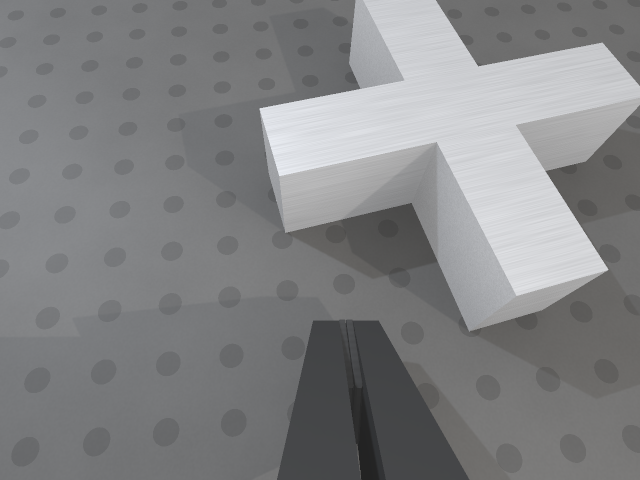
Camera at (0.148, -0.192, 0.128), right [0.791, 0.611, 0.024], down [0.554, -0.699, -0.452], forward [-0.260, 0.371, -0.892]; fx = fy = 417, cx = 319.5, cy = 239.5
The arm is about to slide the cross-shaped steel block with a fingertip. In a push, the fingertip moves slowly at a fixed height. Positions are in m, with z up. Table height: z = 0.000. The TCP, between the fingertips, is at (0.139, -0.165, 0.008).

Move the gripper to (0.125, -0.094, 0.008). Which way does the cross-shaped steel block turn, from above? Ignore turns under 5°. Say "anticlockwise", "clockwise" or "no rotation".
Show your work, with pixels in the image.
The push goes from (344, 345) to (428, 164).
In the image, it goes mostly up.
The center of mass is at (443, 138). Projected to the push's height, it's at (436, 154).
The push's line passes through the center of mass.
Pushing up, through the center of mass, slides it with almost no turn.
Answer: no rotation
